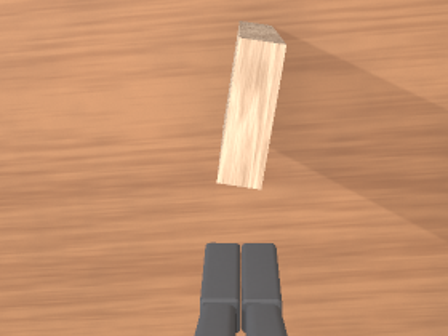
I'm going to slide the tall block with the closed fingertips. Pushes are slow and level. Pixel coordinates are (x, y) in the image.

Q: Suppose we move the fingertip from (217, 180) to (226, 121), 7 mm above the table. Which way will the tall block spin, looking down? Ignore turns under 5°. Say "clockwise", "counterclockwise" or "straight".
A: straight
